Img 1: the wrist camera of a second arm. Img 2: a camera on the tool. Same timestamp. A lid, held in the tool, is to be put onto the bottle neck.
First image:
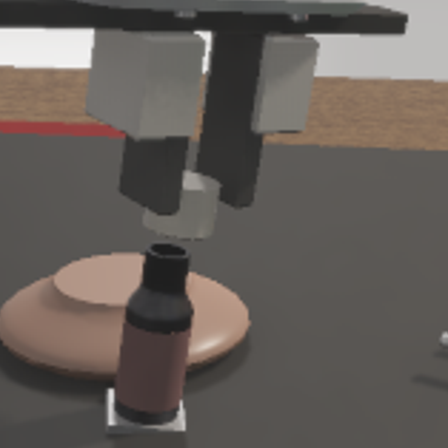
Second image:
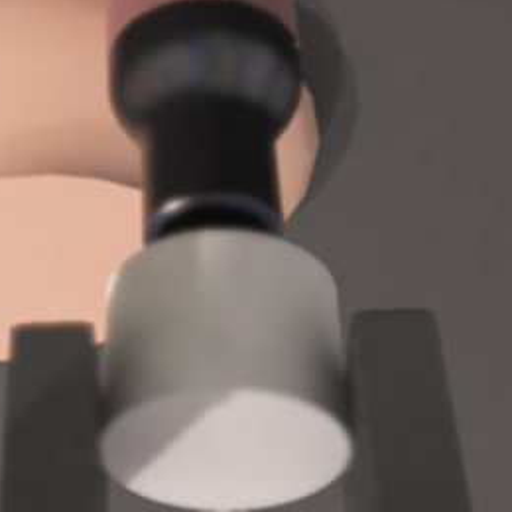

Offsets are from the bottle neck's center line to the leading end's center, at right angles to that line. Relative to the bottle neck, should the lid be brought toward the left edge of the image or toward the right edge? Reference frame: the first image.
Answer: It should be brought toward the left edge.
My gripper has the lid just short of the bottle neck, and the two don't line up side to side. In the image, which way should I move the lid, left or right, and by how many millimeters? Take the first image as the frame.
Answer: Left, 2 mm
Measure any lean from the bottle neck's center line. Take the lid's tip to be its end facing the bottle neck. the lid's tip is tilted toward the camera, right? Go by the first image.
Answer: yes
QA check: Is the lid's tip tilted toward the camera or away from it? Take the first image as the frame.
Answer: The tip is tilted 1.7° toward the camera.
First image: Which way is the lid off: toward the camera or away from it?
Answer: Toward the camera, 2 mm.
